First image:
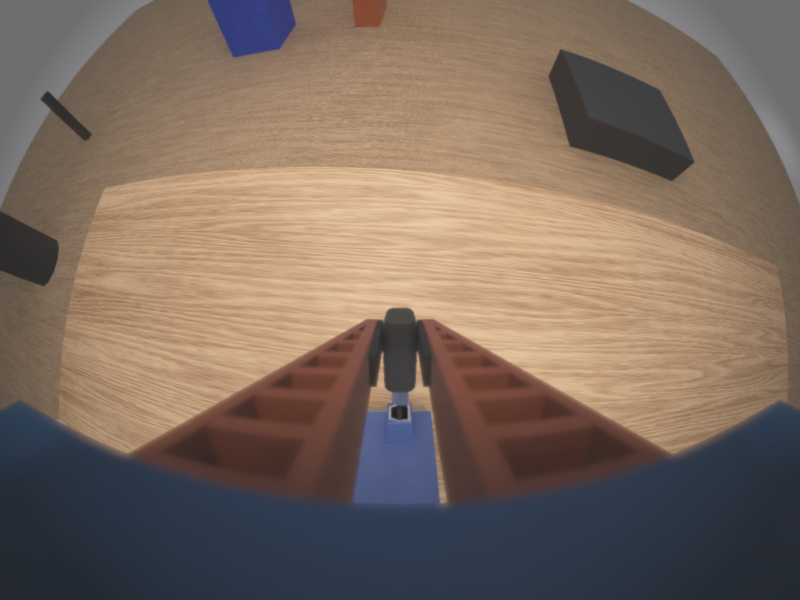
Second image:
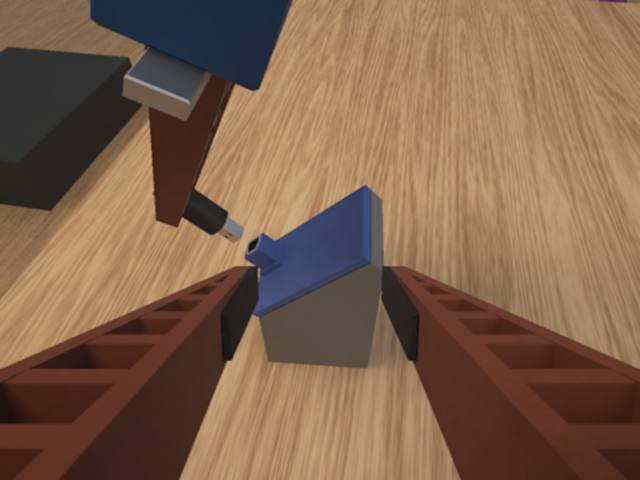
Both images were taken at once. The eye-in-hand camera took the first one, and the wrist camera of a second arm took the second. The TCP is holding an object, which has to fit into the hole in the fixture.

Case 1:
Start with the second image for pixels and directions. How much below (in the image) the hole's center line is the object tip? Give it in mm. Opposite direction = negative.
0.3
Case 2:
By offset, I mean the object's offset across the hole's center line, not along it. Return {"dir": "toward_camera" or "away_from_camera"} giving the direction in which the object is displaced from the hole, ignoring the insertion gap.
{"dir": "away_from_camera"}
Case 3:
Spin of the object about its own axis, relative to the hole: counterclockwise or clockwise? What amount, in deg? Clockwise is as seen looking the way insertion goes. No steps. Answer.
clockwise, 1°
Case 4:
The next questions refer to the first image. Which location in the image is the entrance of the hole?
(399, 412)
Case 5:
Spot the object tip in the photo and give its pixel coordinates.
(399, 399)
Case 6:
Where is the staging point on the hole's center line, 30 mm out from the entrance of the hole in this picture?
(398, 369)
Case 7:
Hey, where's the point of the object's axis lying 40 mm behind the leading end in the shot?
(399, 330)
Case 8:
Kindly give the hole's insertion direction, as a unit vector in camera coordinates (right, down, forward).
[0.01, 0.83, 0.56]
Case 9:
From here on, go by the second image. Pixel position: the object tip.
(238, 236)
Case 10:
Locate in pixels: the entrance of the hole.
(253, 245)
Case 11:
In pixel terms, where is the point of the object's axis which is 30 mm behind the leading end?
(189, 204)
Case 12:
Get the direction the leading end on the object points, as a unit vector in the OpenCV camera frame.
[0.70, 0.52, 0.49]
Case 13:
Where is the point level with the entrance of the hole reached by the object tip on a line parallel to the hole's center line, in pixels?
(252, 245)
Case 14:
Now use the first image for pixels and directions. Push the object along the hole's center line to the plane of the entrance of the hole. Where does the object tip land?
(400, 411)
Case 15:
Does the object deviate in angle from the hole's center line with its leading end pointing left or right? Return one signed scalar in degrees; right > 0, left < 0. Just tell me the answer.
-1
